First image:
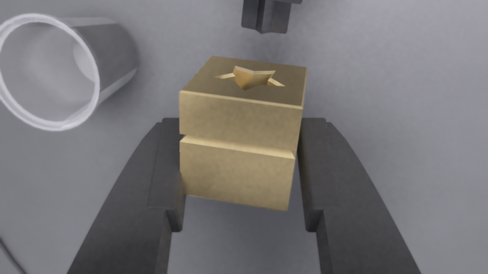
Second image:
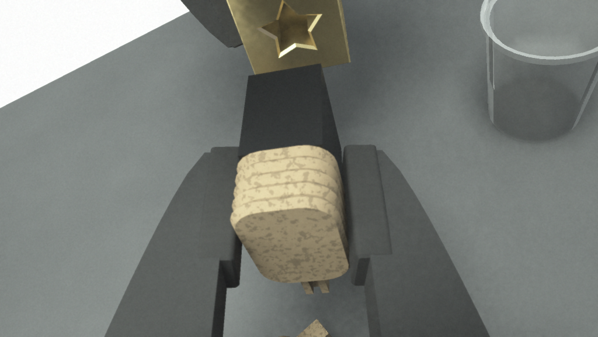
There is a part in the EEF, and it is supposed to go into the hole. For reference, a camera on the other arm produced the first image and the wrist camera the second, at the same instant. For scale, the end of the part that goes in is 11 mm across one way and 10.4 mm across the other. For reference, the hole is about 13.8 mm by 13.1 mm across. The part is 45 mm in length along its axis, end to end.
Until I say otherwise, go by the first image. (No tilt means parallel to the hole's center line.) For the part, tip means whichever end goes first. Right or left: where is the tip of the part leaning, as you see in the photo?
left

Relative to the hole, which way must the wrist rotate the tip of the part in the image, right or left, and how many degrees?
Right, 2 degrees

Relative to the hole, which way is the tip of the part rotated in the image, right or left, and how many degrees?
Left, 2 degrees

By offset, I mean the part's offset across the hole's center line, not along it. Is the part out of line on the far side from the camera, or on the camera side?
On the far side from the camera, 11.0 mm.

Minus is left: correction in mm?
-2.3 mm
